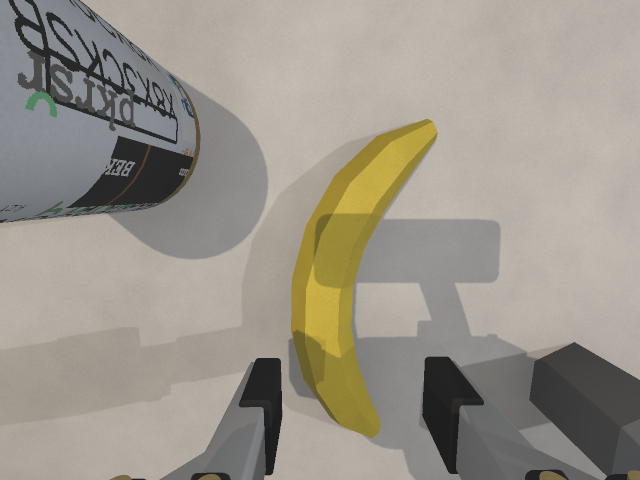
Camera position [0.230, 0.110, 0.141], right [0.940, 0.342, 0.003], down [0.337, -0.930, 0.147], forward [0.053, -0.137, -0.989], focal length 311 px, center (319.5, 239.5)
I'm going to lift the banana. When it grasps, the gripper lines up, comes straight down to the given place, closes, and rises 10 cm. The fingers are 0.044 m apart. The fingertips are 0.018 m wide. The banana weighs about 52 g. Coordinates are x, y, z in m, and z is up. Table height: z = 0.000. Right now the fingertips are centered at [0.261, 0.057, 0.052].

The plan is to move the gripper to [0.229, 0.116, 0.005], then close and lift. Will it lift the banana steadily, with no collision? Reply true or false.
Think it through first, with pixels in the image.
Open fingertips: [270, 178] and [372, 177]
Their height above the table: 0.005 m
Way in: a finger hits the banana at [381, 196].
Answer: false
